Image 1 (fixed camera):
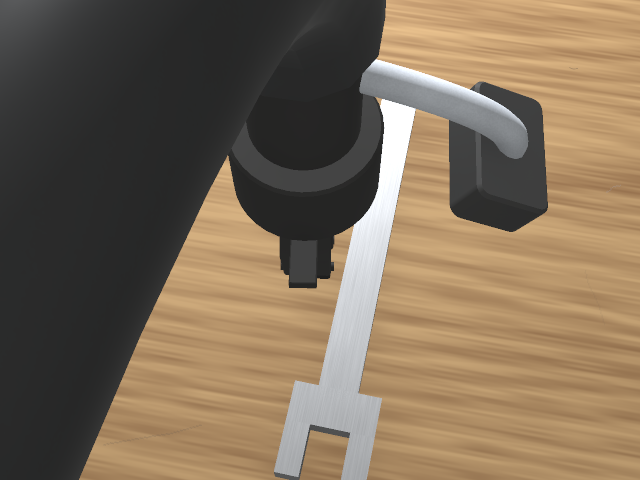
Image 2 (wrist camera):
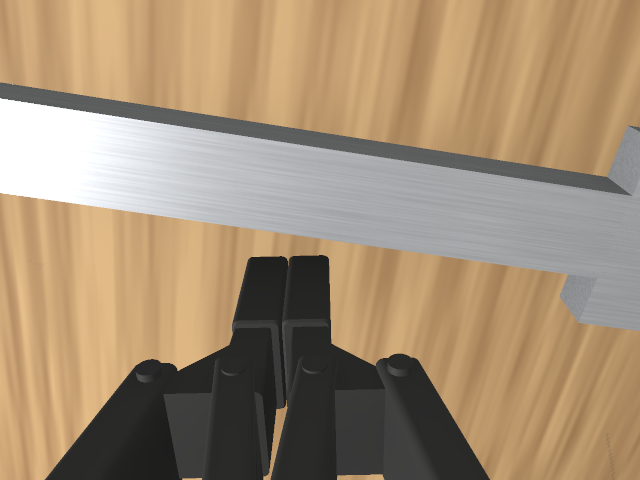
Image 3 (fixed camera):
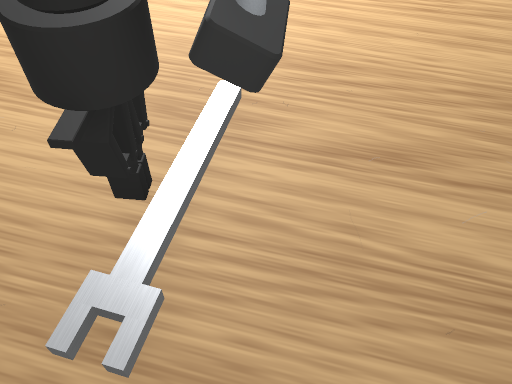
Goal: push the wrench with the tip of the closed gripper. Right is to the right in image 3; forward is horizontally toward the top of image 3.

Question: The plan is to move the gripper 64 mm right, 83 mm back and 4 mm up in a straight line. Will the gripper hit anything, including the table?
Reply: Yes.
